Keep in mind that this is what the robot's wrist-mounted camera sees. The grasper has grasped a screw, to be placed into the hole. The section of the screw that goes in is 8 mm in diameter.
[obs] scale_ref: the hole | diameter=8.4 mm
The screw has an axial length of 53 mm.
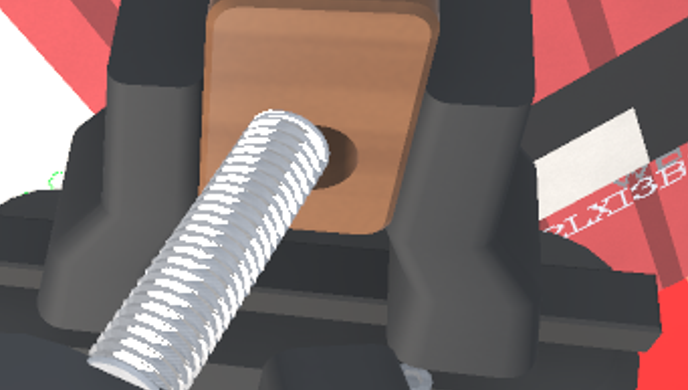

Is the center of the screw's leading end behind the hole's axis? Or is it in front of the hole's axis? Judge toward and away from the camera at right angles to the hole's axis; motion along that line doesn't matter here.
In front

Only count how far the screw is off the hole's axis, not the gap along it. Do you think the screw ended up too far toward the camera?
Yes

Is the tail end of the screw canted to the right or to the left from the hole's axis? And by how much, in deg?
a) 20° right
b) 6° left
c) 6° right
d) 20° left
d

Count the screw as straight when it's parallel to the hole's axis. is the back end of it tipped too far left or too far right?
left
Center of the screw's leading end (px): (288, 143)
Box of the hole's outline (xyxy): [266, 125, 358, 189]
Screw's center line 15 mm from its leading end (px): (214, 256)
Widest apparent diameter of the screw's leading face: 86 px
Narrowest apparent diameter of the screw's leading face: 61 px
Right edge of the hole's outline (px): (358, 160)
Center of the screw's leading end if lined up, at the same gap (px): (309, 184)
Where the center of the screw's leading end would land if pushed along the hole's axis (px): (291, 117)
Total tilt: 20°
